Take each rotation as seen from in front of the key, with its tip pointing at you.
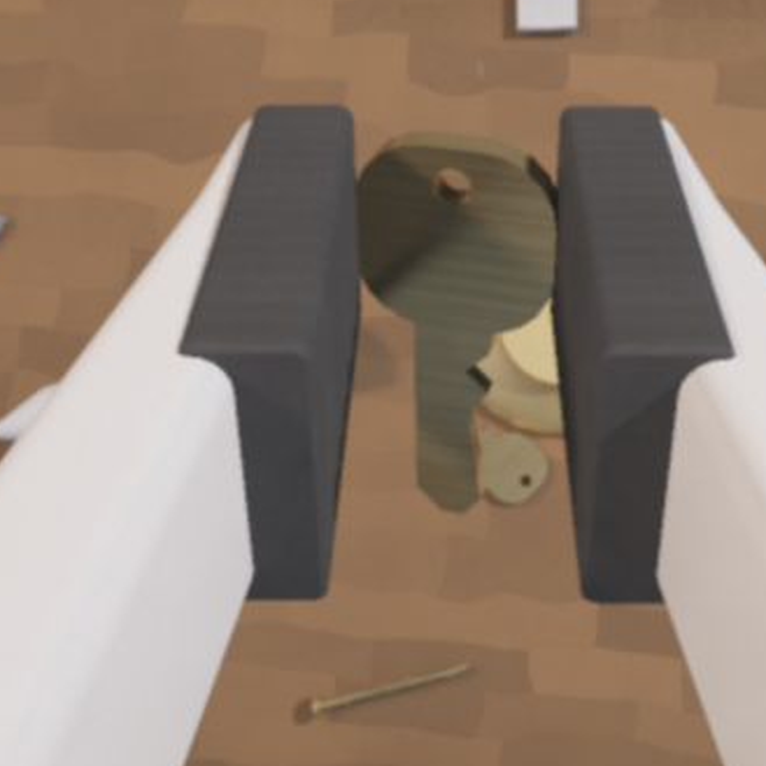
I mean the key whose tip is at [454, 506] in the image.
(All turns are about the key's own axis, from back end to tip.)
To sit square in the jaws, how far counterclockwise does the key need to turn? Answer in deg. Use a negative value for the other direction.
-15
